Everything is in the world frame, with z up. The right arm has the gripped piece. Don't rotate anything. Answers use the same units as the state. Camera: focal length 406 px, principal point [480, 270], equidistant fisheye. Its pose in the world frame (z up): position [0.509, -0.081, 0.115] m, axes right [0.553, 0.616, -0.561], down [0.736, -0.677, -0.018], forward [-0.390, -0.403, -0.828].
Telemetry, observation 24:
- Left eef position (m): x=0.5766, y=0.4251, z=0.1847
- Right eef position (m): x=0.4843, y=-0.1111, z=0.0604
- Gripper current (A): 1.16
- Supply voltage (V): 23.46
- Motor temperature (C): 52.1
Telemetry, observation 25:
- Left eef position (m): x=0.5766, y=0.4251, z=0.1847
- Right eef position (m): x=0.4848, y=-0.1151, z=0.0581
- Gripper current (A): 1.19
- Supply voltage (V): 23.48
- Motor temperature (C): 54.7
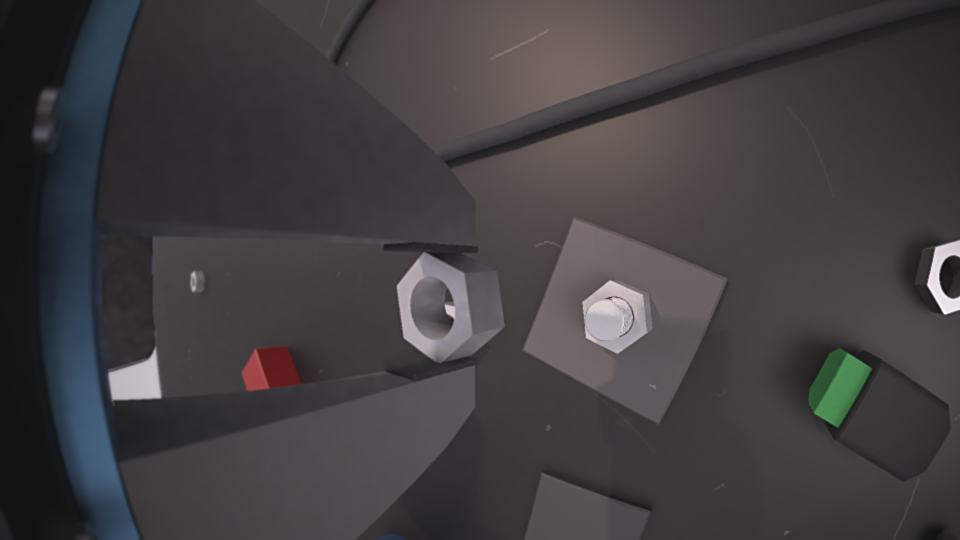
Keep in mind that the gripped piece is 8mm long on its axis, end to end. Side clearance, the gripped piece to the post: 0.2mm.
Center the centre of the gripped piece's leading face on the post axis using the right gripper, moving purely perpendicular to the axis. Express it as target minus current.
x=0.0143, y=0.0080, z=0.0000
